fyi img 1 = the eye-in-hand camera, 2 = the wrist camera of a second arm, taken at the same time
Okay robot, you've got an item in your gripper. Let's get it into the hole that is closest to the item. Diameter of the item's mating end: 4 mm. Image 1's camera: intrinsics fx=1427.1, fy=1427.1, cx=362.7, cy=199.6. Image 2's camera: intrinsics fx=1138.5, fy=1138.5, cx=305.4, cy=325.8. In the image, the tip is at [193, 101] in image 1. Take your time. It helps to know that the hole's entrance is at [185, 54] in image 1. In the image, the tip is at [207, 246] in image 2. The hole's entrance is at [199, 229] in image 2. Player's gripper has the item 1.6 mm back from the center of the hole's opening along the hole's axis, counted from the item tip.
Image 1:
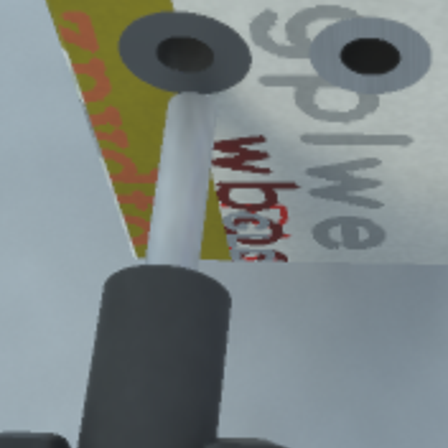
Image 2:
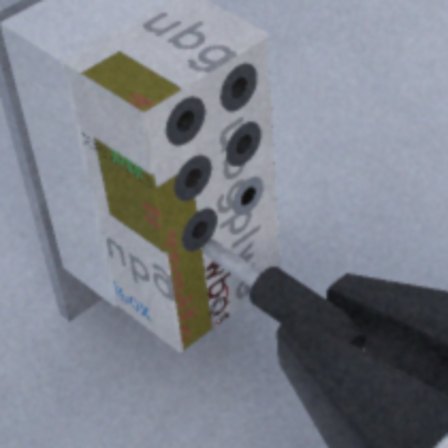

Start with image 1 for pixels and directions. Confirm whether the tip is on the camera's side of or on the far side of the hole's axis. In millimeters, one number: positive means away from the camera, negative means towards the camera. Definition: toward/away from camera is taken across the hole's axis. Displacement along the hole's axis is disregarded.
3.9
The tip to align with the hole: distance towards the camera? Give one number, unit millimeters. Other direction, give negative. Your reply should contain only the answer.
3.9
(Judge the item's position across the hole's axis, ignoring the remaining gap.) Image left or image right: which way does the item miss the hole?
Image right
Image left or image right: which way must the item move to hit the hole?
Image left
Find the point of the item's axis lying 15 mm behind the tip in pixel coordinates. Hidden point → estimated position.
[172, 261]
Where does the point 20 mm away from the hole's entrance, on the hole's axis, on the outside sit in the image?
[153, 273]
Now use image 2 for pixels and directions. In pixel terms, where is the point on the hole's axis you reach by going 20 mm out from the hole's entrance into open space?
[265, 274]
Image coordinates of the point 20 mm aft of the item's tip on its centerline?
[272, 290]
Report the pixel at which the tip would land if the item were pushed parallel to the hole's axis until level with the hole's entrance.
[202, 242]
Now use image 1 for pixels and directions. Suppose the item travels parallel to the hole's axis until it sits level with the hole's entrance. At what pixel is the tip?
[196, 85]
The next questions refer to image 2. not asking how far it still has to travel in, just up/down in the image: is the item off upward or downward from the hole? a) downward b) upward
a
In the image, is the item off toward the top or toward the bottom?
Bottom
